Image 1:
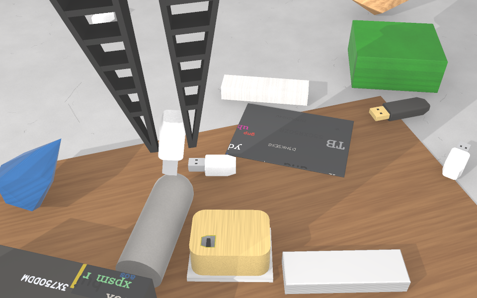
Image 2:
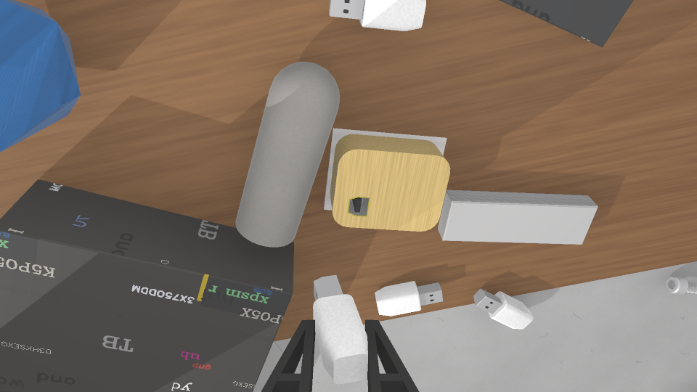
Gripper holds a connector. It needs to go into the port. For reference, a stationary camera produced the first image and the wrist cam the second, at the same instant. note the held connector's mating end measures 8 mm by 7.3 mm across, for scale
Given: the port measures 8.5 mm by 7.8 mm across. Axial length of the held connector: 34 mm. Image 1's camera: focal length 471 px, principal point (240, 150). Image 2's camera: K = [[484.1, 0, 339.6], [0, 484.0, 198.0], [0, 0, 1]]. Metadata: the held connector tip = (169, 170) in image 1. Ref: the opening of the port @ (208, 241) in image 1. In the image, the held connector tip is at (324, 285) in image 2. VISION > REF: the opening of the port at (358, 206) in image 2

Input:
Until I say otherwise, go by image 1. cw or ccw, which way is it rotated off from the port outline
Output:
ccw
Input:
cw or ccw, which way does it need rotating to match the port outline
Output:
cw
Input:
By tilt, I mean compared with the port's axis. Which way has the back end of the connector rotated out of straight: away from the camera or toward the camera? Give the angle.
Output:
Toward the camera, 3°
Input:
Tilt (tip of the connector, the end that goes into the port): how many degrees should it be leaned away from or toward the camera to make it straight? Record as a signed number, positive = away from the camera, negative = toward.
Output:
-3°
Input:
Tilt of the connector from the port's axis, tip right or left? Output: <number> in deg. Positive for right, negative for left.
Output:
-8
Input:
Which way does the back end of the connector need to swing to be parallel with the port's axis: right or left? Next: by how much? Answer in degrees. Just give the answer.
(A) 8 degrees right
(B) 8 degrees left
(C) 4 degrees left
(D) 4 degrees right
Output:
B
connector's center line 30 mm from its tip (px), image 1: (172, 123)
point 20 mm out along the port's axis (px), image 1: (206, 217)
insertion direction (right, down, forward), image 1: [0.01, 0.78, 0.62]
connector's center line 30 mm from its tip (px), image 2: (347, 357)
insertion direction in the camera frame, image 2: [-0.08, -0.45, 0.89]
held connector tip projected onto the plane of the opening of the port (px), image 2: (318, 205)
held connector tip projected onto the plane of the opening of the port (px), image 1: (178, 242)
